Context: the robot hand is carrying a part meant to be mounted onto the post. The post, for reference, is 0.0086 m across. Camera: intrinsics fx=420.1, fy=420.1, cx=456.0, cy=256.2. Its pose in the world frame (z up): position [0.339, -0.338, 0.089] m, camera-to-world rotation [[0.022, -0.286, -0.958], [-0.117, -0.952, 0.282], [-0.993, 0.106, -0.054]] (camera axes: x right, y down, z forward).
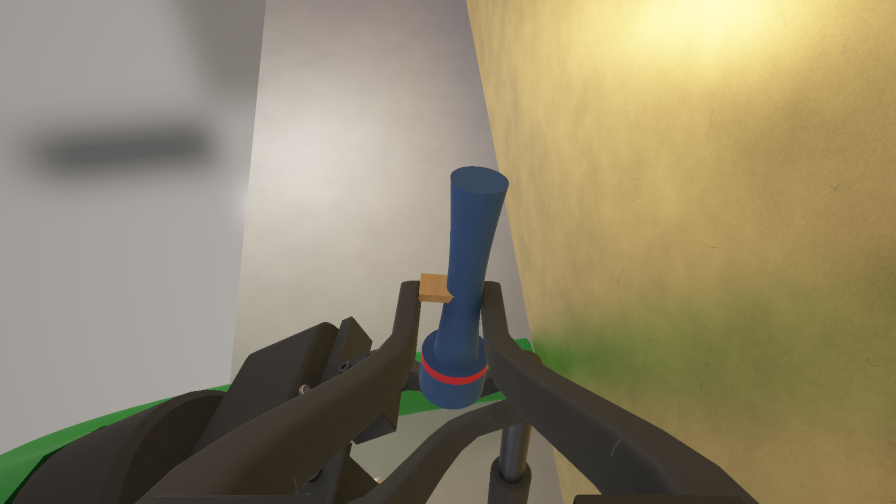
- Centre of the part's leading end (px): (451, 382)
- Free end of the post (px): (525, 361)
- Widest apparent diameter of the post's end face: 33 px
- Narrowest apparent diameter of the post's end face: 23 px
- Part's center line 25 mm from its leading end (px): (461, 306)
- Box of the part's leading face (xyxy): [419, 358, 483, 410]
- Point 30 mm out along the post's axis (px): (538, 266)
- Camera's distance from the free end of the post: 11.8 cm
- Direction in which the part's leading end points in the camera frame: [-0.10, 0.83, 0.56]
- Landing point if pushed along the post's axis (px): (451, 386)
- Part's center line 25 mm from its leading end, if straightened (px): (452, 302)
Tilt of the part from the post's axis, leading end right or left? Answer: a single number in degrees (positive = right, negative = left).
-5
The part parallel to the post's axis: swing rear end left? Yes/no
Yes
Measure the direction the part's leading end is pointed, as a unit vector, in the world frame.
[-0.77, -0.62, 0.16]
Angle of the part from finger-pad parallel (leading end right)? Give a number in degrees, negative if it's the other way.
-5
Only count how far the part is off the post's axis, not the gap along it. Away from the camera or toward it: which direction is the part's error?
Toward the camera.
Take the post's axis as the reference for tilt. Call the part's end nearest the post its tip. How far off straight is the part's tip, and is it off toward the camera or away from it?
2°, away from the camera
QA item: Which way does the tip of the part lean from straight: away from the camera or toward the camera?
The tip leans 2° away from the camera.
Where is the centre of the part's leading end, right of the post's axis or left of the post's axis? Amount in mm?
Left, 18.6 mm
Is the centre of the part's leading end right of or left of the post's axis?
Left
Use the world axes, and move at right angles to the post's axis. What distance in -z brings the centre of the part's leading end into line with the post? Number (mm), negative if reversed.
20.6
